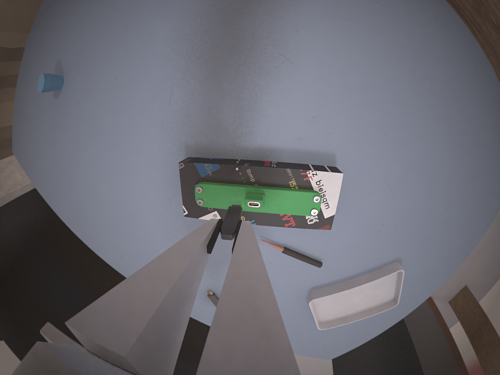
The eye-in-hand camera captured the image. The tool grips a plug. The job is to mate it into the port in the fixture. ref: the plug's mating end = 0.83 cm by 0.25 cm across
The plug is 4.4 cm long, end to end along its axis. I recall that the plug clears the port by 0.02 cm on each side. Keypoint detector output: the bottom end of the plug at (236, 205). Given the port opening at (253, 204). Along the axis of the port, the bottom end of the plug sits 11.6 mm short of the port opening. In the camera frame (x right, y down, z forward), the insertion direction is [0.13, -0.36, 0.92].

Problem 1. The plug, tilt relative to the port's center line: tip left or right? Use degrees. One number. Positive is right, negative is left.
-3
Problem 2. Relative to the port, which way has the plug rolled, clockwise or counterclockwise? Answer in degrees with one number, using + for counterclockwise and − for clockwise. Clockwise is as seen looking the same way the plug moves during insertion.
0
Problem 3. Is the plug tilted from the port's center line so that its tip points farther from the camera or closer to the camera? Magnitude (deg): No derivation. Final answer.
1° farther
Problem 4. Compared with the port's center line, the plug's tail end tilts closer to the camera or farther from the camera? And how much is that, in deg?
1° closer
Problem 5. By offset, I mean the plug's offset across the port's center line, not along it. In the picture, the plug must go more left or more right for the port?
More right
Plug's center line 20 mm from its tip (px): (232, 218)
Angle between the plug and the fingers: 6°
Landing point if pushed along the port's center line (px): (239, 199)
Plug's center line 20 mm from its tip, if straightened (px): (231, 218)
